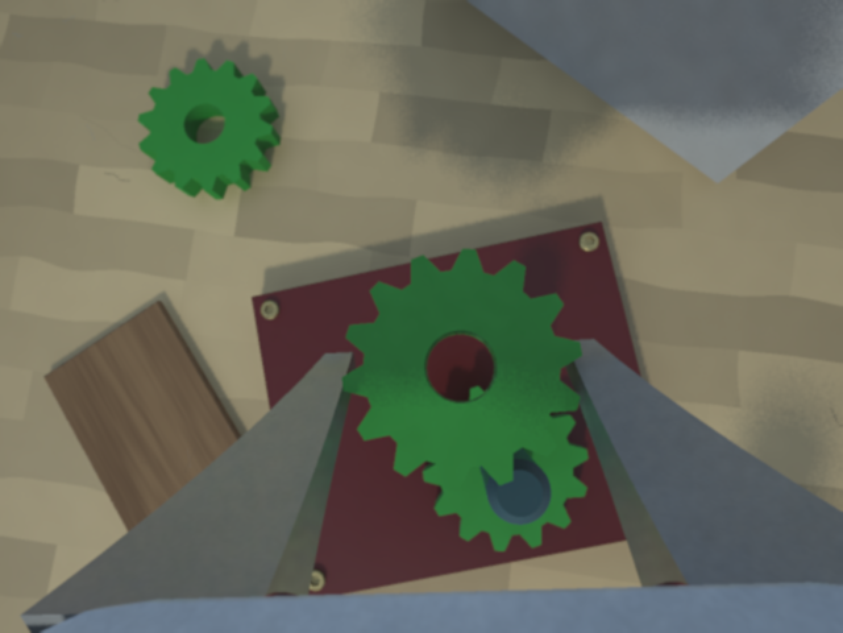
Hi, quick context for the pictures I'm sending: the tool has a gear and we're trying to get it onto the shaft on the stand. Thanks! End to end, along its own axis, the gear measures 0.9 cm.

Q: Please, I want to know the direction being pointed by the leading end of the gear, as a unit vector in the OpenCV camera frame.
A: [0.07, 0.12, 0.99]
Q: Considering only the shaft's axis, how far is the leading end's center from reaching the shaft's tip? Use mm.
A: Hard to tell from nearly end-on: roughly 1 to 14 mm. A side view would settle it.
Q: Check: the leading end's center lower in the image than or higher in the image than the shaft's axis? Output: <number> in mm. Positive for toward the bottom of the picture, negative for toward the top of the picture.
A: -25.5
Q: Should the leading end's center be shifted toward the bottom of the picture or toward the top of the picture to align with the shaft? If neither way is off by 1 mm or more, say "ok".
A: Down
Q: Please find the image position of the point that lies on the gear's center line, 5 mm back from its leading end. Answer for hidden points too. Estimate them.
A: (460, 367)
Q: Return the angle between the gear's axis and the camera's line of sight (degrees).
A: 1°
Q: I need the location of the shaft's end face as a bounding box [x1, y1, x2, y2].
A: [497, 470, 542, 517]
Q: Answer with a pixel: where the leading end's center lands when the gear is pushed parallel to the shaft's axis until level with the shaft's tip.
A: (460, 368)
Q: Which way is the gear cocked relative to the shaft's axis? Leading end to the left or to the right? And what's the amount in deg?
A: 0°
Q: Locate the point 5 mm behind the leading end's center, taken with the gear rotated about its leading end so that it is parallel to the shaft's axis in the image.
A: (460, 367)
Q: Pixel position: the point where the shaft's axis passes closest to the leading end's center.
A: (522, 499)
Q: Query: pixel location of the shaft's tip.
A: (519, 493)
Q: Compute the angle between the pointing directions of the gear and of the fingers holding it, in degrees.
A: 33°
